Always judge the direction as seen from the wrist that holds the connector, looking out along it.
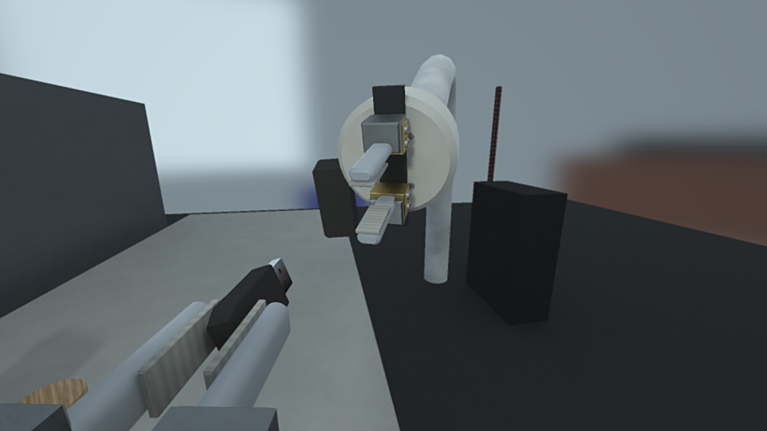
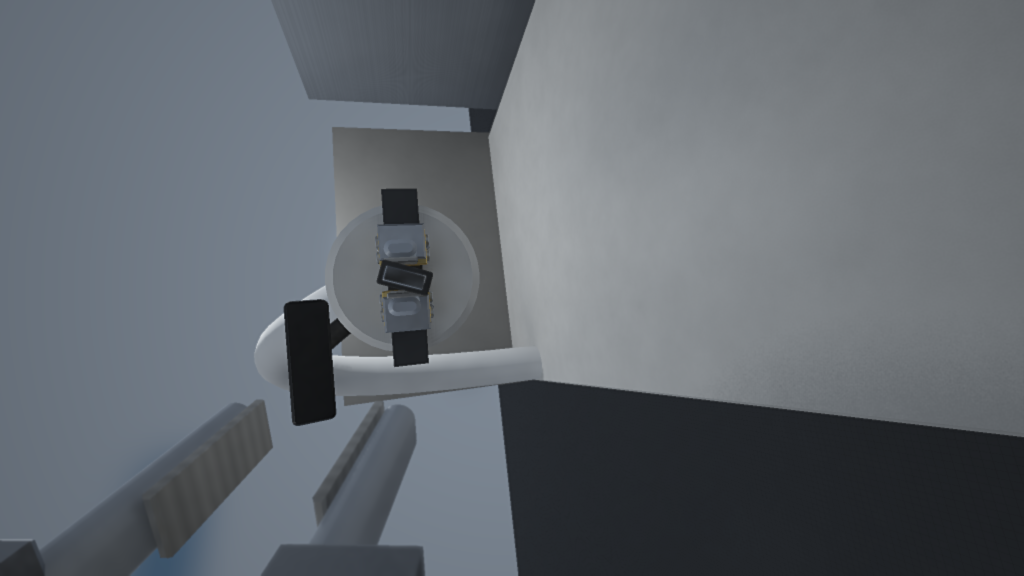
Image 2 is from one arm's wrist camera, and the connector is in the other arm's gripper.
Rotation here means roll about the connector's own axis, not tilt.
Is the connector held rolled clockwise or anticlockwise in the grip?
Anticlockwise
